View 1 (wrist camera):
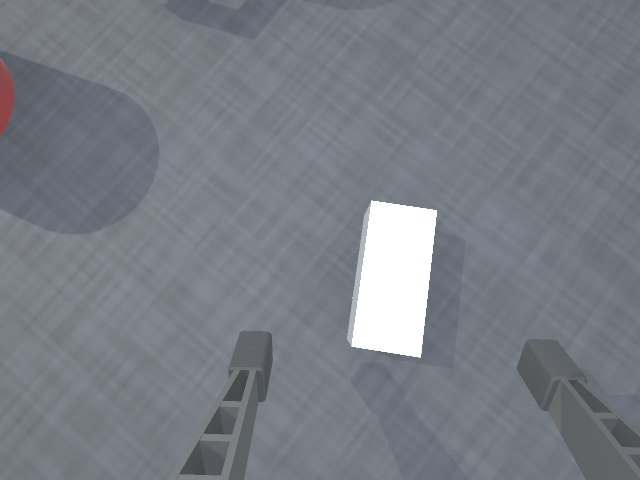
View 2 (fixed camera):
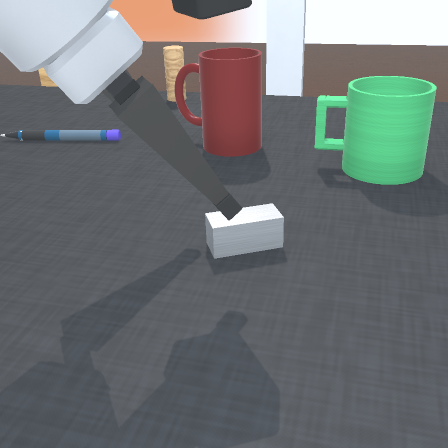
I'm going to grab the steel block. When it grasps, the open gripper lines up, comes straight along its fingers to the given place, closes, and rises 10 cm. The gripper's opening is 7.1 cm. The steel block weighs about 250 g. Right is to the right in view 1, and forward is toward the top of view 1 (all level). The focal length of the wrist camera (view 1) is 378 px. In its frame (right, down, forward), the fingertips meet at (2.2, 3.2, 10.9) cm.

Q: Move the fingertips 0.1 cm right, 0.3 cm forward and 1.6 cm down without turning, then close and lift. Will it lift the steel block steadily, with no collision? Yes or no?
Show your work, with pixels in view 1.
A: Open fingertips: (281, 332) and (497, 338)
Their height above the table: 3.4 cm
Way in: clear.
Between the pads: nothing. They close 0.7 cm short of it.
Answer: No
